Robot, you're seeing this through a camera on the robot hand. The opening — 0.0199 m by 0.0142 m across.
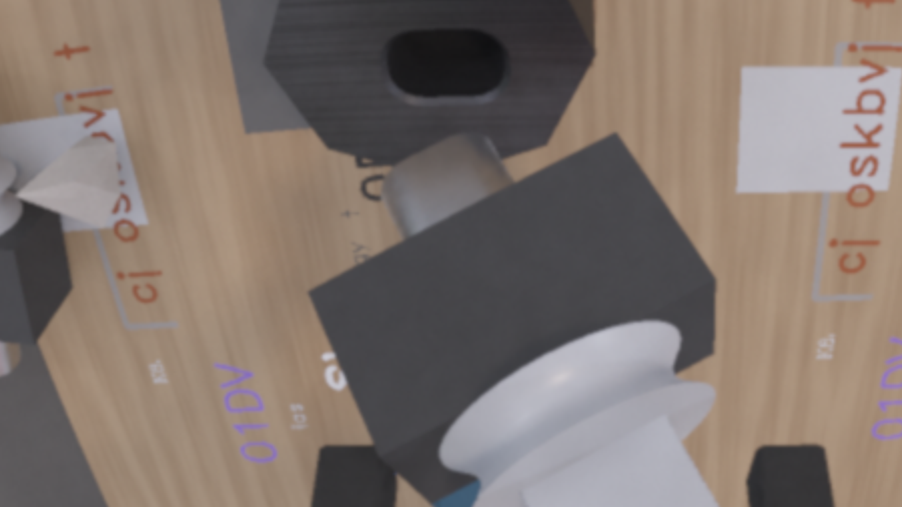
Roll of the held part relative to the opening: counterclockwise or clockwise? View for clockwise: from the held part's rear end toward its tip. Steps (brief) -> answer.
Across its tip, its midline runs from (384, 197) to (487, 144)
Matched to the opening, that would run from (382, 191) to (489, 151)
So it's rolled about 11° counterclockwise
Answer: counterclockwise
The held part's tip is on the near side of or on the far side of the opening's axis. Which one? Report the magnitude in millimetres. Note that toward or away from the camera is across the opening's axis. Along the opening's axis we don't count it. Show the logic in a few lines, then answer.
Tip at (436, 170), opening at (445, 68)
Gap along the axis ≈ 21.9 mm
Pushed straight in, it lands at (447, 85)
Its miss has a component of 16.8 px to the far side
Scale that way ≈ 4.69 px/mm
Offset = 16.8 / 4.69 = 3.6 mm
Answer: 3.6 mm to the far side
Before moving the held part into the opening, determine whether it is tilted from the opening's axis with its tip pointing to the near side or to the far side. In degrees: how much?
6 degrees to the near side
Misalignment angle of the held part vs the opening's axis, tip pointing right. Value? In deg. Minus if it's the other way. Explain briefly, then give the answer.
Tip at (436, 170)
50 mm back along its center line: (586, 444)
If it were straight, that would be at (404, 448)
The difference has a component of 186.1 px right
At about 7.87 px/mm, that's 186.1 / 7.87 = 23.6 mm
Its rear end leans asin(23.6 / 50) = 28° that way, so its tip points left
Answer: -28
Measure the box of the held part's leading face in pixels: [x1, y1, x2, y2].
[381, 132, 489, 208]
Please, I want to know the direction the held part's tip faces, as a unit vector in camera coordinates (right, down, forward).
[-0.45, -0.80, 0.40]
